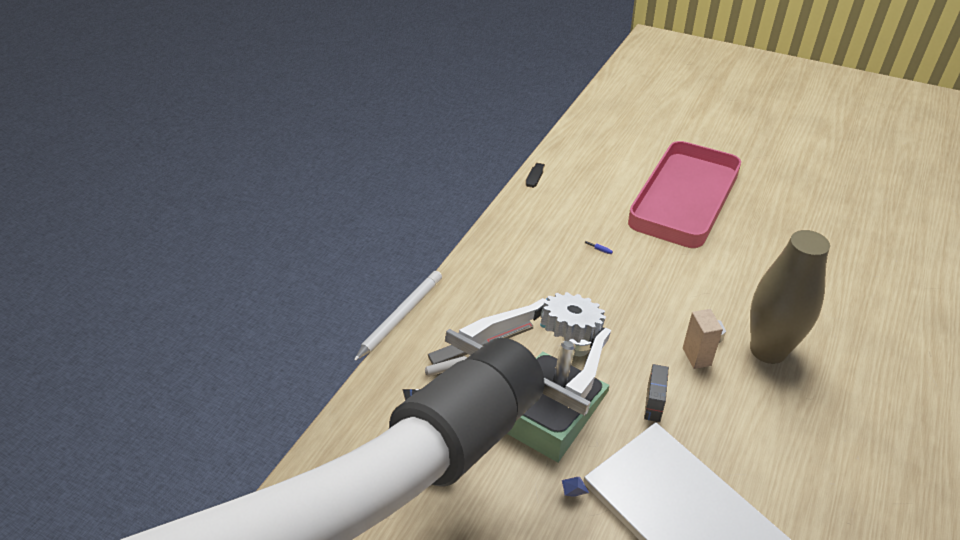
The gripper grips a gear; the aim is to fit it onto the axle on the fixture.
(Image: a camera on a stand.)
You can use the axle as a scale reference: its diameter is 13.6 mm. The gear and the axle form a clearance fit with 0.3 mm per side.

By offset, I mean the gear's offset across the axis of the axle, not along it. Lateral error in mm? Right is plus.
-2 mm
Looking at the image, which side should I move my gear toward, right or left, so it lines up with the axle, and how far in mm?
Right, 2 mm
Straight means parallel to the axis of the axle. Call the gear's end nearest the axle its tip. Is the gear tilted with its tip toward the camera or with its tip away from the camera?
It's tilted 3° with its tip toward the camera.
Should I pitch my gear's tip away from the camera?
Yes.
